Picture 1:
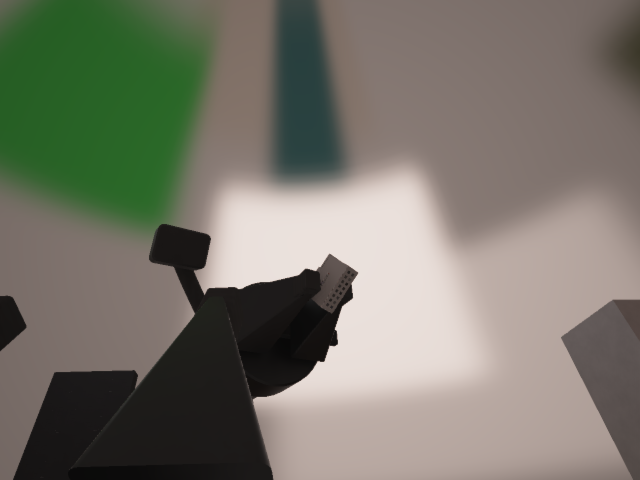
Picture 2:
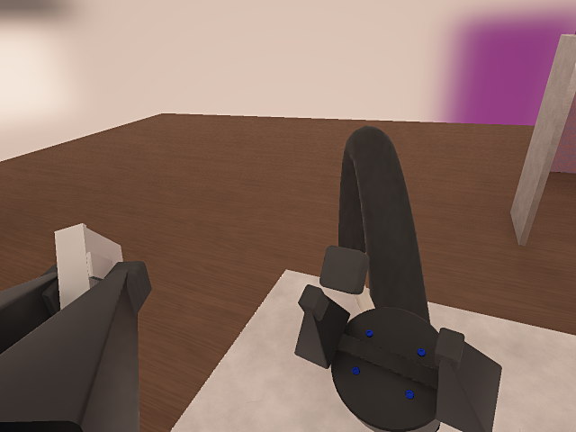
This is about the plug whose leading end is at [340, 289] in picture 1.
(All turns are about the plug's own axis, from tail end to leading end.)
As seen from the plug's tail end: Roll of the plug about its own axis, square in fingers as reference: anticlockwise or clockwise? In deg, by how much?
16 deg anticlockwise

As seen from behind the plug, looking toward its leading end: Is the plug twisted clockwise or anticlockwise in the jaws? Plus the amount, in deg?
16 deg anticlockwise

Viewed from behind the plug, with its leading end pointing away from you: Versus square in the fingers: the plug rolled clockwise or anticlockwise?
anticlockwise
